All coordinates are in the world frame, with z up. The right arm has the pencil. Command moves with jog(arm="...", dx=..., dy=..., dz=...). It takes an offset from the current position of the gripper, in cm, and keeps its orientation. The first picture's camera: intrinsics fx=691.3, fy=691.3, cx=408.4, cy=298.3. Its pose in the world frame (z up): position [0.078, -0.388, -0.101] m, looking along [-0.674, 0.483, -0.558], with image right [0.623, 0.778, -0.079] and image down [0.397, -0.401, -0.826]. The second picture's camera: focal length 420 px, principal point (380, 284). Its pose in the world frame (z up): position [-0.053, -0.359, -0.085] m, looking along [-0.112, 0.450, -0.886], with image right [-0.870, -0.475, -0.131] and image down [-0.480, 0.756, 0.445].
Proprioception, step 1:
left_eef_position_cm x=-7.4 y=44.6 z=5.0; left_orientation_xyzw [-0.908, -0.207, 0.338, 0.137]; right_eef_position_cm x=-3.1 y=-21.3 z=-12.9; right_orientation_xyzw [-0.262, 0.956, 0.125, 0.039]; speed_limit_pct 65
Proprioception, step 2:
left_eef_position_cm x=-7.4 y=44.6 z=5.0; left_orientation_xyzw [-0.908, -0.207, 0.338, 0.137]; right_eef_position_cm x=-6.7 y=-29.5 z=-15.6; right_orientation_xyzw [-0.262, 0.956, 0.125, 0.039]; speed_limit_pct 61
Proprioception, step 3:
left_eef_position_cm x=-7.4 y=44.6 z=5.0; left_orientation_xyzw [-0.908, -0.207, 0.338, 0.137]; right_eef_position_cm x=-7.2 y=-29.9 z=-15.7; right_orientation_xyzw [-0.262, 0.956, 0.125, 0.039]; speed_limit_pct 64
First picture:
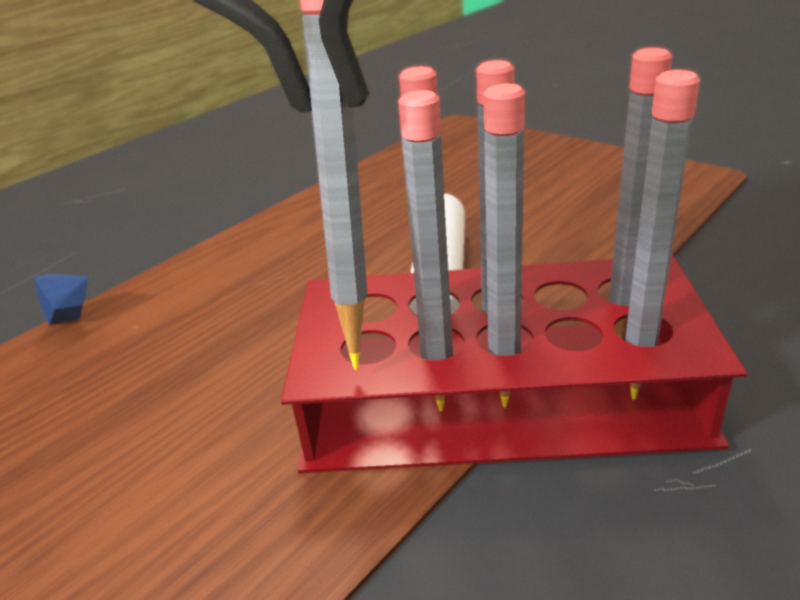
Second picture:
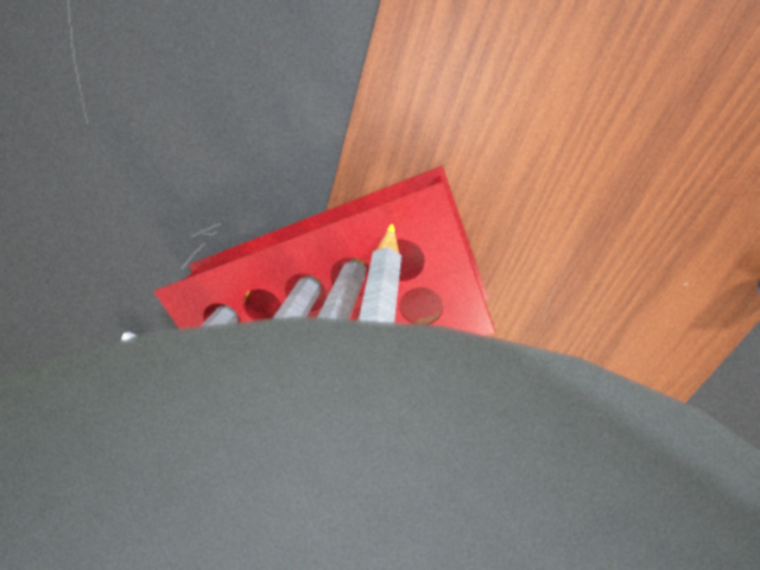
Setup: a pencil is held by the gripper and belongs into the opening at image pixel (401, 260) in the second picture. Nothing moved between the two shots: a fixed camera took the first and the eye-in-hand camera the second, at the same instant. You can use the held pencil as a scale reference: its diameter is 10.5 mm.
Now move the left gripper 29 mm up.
jog(arm="left", dx=0.0, dy=0.0, dz=2.9)
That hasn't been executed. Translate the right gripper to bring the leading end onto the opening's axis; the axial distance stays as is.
jog(arm="right", dx=-1.1, dy=1.2, dz=0.0)
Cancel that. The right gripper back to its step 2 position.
jog(arm="right", dx=0.5, dy=0.4, dz=0.1)
